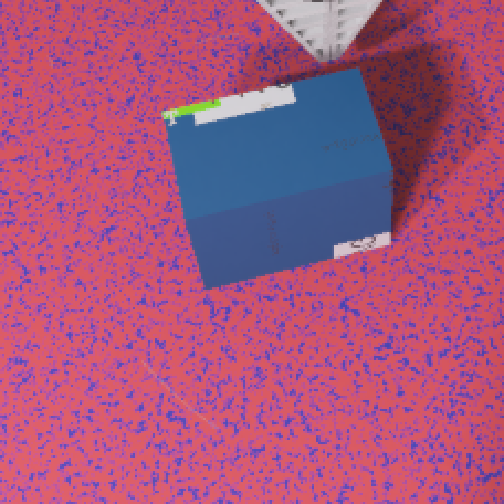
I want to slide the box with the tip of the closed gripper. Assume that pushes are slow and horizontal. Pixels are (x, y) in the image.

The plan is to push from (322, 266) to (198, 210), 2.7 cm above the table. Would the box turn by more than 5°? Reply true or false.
true
